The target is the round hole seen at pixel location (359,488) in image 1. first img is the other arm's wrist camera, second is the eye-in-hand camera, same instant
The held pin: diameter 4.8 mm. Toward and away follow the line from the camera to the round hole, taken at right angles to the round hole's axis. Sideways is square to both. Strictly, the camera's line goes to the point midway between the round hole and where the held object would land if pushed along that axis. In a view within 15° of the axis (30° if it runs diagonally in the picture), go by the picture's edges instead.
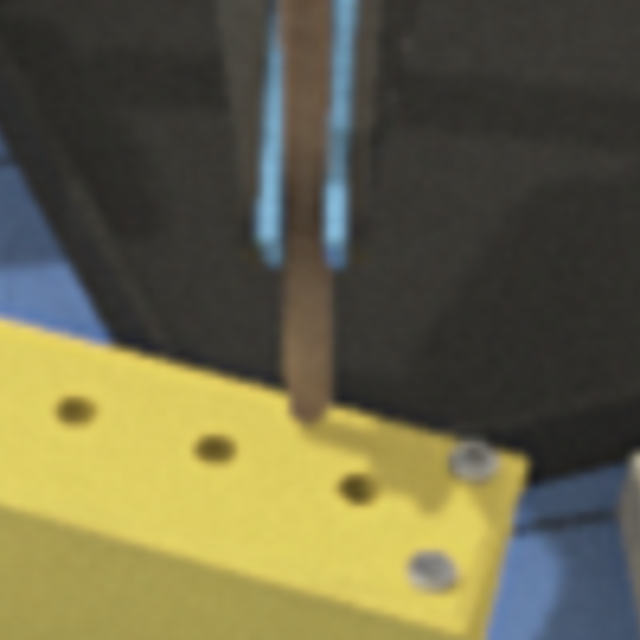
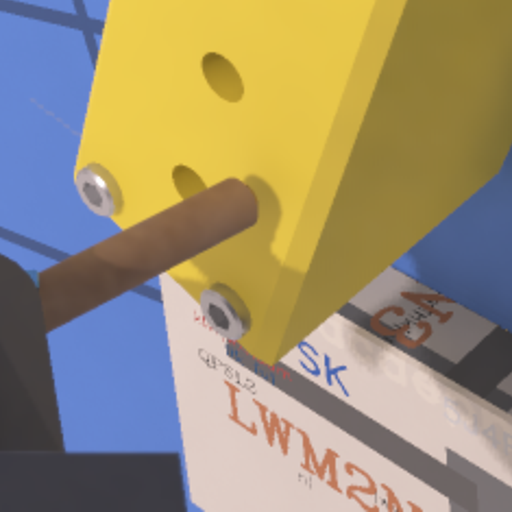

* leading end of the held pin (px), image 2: [247, 198]
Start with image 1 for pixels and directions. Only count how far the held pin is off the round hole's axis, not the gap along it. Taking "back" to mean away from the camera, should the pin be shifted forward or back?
forward
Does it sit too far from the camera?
Yes.
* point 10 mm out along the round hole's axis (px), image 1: [369, 424]
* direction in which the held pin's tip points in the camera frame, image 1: [0.09, 0.54, 0.84]
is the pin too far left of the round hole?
yes
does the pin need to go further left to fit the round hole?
no
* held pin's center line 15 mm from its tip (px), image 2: [120, 263]
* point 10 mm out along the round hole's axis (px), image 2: [119, 242]
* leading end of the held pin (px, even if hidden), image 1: [307, 413]
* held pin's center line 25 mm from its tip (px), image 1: [306, 260]
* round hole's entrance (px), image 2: [191, 188]
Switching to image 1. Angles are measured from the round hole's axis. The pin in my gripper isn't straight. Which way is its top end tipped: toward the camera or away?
Toward the camera.
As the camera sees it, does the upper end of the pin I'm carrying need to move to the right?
Yes
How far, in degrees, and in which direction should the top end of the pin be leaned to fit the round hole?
5° to the right
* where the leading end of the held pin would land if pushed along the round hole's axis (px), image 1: [305, 427]
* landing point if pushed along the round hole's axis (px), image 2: [263, 185]
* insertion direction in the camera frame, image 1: [-0.02, 0.63, 0.78]
